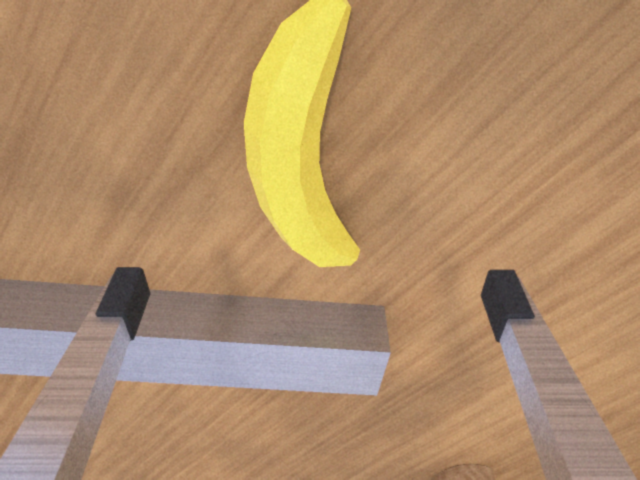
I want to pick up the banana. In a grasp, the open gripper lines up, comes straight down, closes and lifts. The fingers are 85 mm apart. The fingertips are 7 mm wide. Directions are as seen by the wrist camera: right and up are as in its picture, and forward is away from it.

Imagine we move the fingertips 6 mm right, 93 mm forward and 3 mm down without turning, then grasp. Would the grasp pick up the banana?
No.

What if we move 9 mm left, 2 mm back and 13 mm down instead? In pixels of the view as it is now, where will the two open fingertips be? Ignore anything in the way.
(106, 335) and (448, 336)

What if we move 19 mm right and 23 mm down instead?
(223, 371) and (558, 373)
